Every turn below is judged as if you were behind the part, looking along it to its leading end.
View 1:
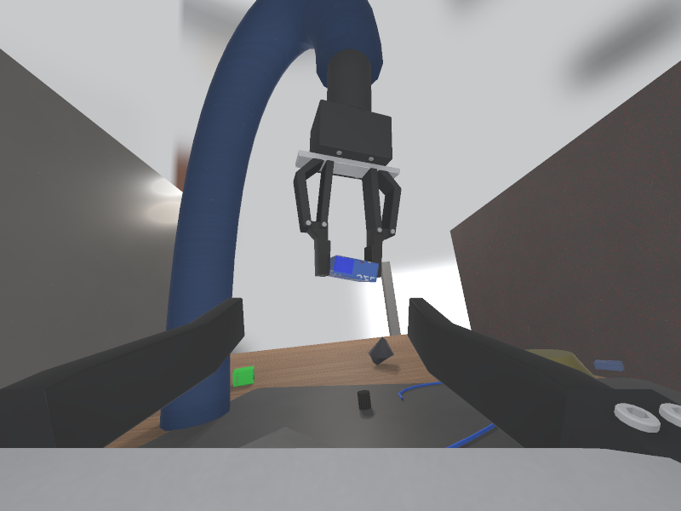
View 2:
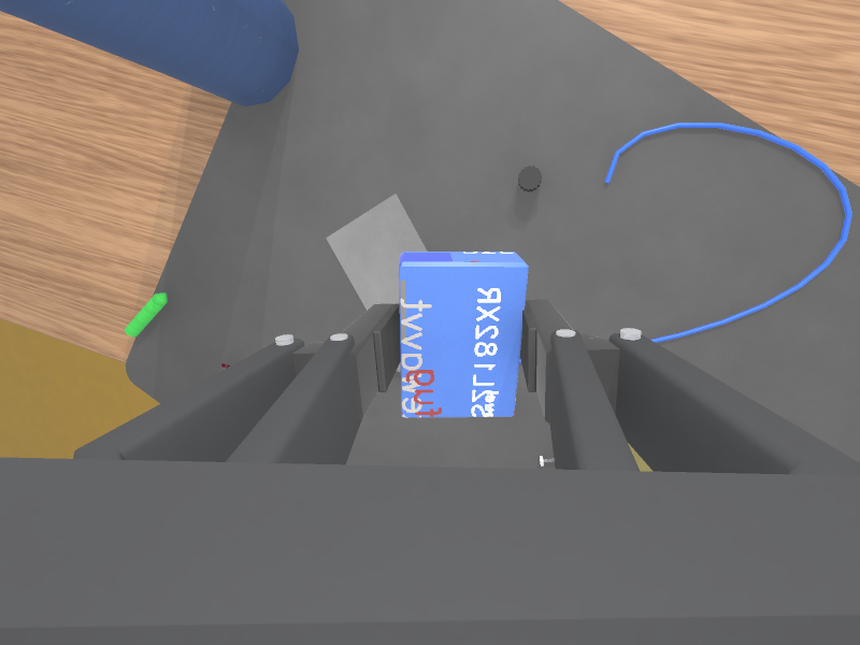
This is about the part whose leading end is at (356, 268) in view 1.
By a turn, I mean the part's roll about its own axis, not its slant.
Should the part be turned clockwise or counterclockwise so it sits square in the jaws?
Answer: Clockwise
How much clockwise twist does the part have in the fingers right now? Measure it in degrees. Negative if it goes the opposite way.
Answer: -8
